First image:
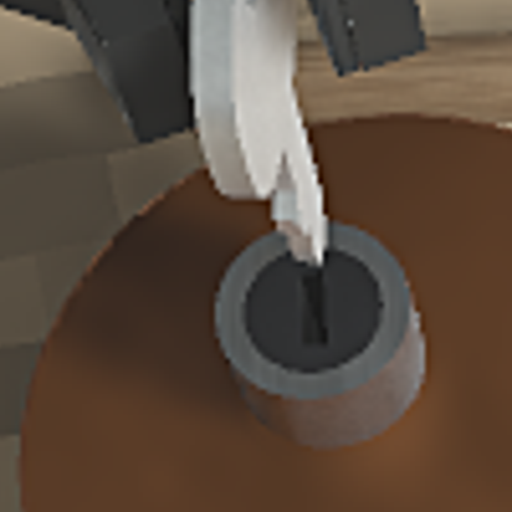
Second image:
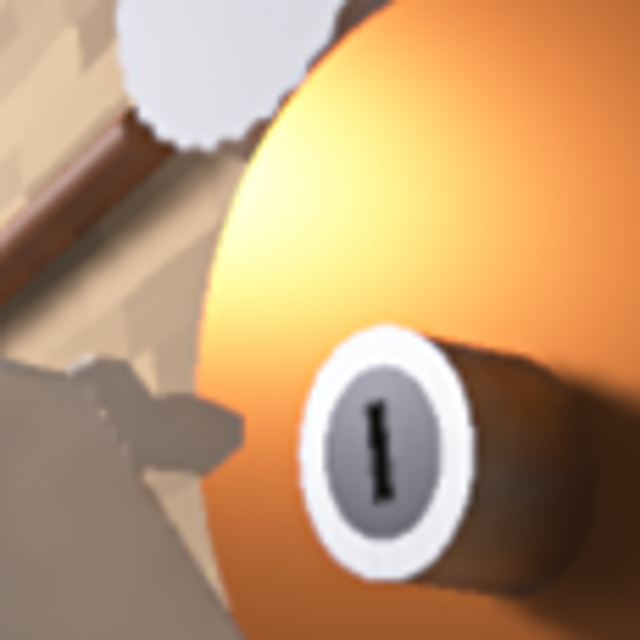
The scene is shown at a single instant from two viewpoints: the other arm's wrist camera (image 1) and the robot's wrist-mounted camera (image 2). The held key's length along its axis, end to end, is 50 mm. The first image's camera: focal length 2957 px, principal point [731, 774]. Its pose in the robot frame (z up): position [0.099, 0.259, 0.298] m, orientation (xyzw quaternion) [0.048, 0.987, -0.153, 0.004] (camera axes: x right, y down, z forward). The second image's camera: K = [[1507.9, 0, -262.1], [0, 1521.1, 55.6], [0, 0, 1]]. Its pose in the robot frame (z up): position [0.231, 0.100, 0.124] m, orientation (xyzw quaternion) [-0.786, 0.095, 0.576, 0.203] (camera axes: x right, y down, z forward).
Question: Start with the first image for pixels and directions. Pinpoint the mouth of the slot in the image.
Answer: [313, 309]
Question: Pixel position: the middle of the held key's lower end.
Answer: [311, 251]
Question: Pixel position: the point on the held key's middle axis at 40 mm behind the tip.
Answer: [241, 14]
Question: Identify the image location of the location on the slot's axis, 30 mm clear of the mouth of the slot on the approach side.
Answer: [258, 153]
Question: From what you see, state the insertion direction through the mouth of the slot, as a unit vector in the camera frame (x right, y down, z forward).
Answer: [0.02, 0.30, 0.95]
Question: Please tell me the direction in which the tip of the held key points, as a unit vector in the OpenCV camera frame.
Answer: [0.00, 0.31, 0.95]
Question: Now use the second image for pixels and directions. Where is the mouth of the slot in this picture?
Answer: [380, 451]
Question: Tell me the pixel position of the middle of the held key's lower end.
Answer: [236, 430]
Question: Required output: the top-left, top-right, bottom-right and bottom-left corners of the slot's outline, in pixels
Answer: [365, 403], [385, 398], [395, 500], [374, 504]
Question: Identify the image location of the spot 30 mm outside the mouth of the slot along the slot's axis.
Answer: [35, 391]
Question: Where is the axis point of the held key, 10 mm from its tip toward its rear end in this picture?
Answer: [120, 411]
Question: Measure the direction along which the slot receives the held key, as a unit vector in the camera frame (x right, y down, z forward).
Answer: [0.94, 0.21, 0.25]
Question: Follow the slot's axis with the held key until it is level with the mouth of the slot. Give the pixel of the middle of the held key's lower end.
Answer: [364, 452]
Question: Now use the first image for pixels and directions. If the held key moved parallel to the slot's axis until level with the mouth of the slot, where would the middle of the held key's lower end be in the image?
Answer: [331, 309]
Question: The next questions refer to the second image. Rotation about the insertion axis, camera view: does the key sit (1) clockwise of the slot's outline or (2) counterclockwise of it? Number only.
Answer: 1
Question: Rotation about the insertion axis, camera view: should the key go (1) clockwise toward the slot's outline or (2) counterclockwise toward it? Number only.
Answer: 2
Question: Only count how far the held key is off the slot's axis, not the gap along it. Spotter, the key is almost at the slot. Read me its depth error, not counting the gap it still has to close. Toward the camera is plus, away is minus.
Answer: -1.7 mm
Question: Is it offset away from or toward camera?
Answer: Away
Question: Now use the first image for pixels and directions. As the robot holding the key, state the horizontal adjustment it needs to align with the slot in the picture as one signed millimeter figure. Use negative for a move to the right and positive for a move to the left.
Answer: +1.6 mm
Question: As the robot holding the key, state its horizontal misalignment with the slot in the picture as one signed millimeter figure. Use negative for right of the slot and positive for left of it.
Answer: -1.6 mm
